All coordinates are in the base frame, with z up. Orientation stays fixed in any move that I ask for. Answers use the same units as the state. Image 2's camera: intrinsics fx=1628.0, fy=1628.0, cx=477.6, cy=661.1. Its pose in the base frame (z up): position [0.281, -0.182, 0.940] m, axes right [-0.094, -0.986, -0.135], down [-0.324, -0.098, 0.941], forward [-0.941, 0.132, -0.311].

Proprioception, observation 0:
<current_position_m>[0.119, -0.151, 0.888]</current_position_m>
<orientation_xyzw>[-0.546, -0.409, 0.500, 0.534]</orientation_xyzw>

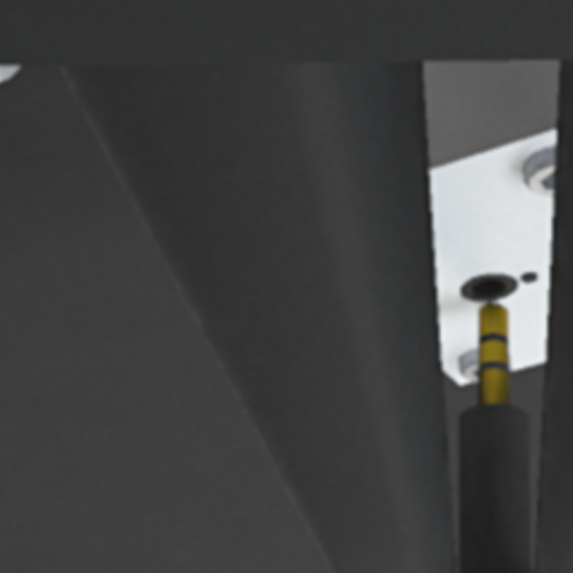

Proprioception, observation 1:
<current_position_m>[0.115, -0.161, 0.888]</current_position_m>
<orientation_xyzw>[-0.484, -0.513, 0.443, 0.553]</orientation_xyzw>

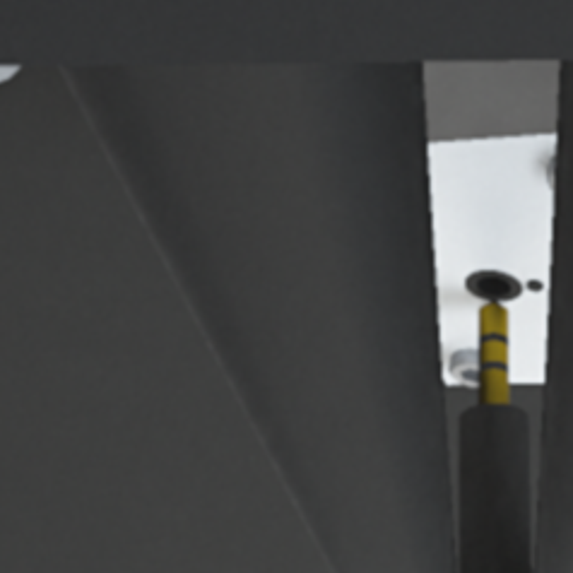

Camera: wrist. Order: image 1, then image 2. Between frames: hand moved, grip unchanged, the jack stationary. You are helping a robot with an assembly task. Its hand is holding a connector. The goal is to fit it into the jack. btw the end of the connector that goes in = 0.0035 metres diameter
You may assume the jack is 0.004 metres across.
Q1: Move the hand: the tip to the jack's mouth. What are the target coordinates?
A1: [0.118, -0.161, 0.887]

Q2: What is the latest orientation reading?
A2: [-0.484, -0.513, 0.443, 0.553]

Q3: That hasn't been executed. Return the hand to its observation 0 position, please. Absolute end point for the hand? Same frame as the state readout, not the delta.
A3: [0.119, -0.151, 0.888]
